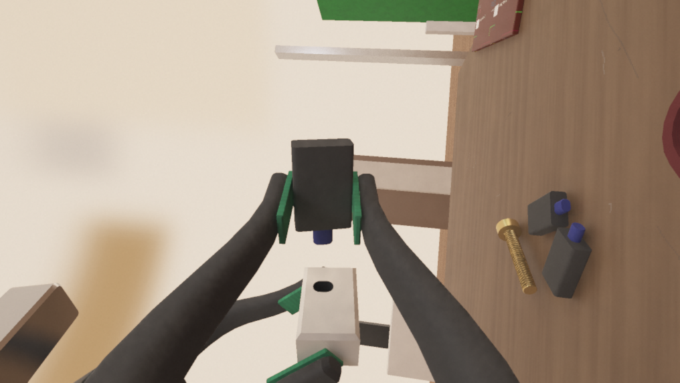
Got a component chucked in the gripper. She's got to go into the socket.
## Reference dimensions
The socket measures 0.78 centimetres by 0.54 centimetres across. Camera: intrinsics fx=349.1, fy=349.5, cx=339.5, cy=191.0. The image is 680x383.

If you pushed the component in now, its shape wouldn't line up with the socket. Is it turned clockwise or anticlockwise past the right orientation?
It's turned anticlockwise past it.

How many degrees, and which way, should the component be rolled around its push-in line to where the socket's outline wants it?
9.7° clockwise.
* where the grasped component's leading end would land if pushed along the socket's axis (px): x=323, y=286

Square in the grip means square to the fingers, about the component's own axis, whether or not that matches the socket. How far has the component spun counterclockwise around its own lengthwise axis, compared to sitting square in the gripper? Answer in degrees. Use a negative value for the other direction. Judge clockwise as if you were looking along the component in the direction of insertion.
9.7
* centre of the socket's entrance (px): x=323, y=286

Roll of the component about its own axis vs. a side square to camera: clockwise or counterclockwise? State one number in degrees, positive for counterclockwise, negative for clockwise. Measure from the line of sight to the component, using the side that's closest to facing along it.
7.1
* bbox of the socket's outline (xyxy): [313, 281, 333, 291]

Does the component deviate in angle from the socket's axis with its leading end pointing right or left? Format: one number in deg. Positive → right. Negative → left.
0.0
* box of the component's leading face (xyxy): [313, 237, 332, 245]
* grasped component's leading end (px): x=322, y=241
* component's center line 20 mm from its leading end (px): x=322, y=189

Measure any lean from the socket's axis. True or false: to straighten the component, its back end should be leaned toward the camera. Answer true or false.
true

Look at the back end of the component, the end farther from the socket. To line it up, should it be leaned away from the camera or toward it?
Toward it
